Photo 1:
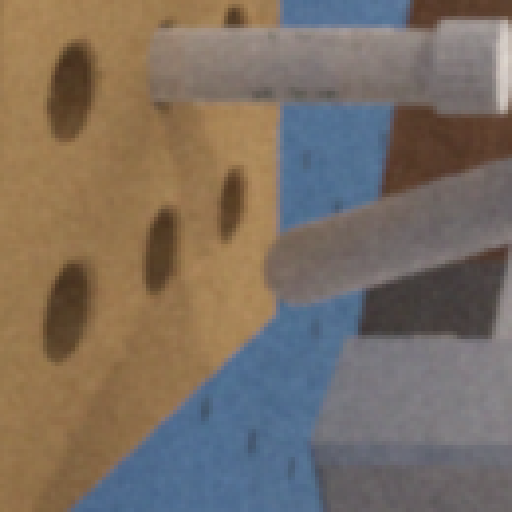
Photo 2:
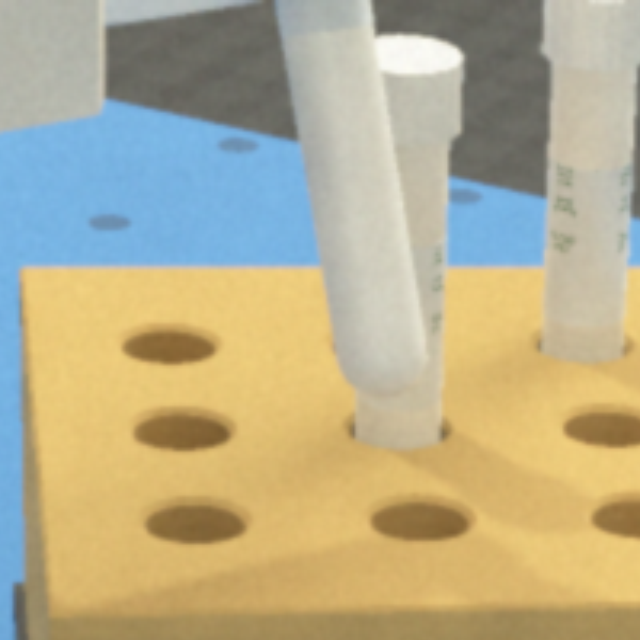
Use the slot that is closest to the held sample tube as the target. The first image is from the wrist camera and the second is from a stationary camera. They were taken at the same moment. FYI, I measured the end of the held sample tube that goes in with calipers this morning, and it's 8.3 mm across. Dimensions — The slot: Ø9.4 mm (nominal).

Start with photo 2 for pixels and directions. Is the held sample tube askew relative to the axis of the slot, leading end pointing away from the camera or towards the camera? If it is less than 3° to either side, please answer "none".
Towards
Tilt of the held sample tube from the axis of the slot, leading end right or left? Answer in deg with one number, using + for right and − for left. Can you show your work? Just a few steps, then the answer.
Leading end at [388, 397]
30 mm back along its center line: [334, 70]
If it were straight, that would be at [396, 87]
The difference has a component of 63.3 px left
At about 11.2 px/mm, that's 63.3 / 11.2 = 5.7 mm
Its back end leans asin(5.7 / 30) = 11° that way, so its leading end points right
So: 11
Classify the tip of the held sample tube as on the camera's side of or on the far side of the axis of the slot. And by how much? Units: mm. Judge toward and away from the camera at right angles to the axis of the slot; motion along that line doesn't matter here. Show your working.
Photo 2: leading end at [388, 397], slot at [419, 517]
Photo 1: leading end at [269, 276], slot at [164, 252]
Let g be the gap along the axis, d the offset away from photo 2's camera, and s the offset to the right in photo 2
s ≈ -3.1 mm
In photo 2 it looks 11.0 mm out along the axis: 0.91 g + 0.42 d = 11.0
In photo 1 it looks 2.4 mm across the axis (down is positive): -0.99 d - 0.16 s = 2.4
Solving: g = 13.0 mm, d = -1.9 mm
So: Camera's side, 1.9 mm
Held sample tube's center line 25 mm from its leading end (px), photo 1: [476, 210]
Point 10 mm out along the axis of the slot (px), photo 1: [253, 253]
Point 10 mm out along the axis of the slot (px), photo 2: [422, 419]
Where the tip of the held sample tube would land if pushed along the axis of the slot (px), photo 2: [385, 524]
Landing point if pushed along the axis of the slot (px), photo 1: [151, 275]
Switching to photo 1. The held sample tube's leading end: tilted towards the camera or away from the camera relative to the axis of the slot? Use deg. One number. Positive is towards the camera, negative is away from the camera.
-14
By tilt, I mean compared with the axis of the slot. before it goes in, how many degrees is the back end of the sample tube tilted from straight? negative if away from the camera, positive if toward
+14°
